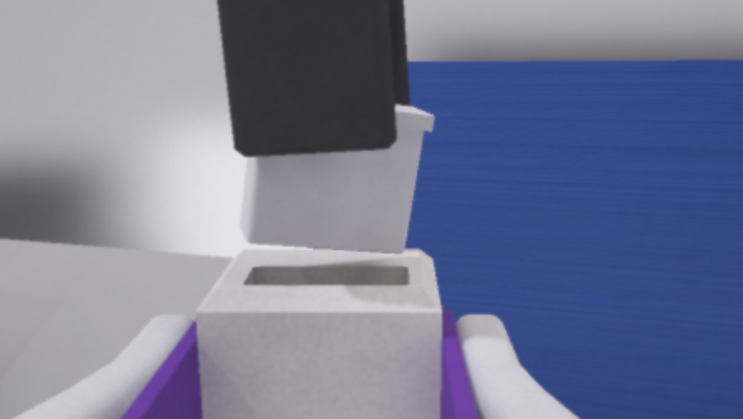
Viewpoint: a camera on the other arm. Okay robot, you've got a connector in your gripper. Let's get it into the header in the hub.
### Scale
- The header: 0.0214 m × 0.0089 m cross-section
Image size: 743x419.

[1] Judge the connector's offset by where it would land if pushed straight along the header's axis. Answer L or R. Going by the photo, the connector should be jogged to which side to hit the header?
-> R
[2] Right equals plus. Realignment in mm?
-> 0.8 mm
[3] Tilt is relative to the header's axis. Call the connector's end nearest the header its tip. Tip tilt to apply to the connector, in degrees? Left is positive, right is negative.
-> -9°
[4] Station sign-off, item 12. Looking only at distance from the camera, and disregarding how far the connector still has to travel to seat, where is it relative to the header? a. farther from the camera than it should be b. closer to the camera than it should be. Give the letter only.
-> a
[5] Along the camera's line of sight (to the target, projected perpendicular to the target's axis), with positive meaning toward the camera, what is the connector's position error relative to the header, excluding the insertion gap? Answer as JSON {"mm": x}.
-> {"mm": -1.8}
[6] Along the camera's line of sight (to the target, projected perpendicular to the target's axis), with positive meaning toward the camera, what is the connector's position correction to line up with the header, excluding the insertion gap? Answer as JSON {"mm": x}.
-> {"mm": 1.8}
